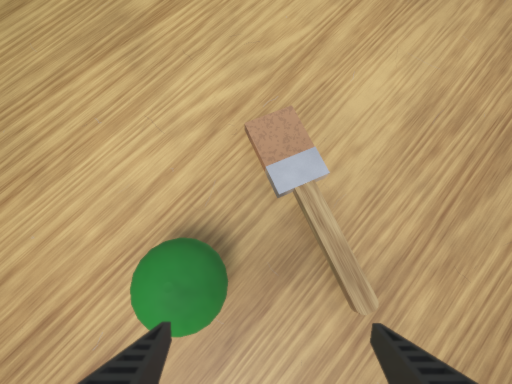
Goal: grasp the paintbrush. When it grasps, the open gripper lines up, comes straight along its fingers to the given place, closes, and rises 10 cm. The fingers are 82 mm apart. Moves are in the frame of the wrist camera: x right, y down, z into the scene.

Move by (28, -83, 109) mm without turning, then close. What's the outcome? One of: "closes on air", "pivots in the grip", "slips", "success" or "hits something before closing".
closes on air
